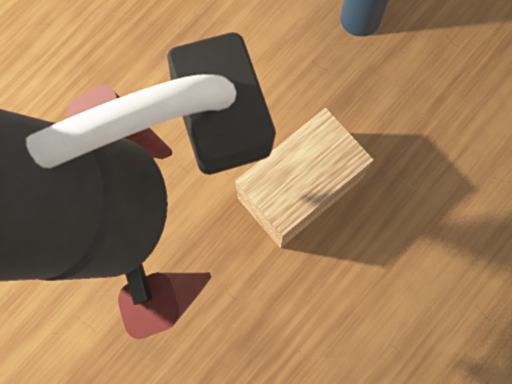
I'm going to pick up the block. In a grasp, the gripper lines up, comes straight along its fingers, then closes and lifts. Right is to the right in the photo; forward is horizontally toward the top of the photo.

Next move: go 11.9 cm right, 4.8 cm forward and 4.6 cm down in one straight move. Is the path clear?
Yes
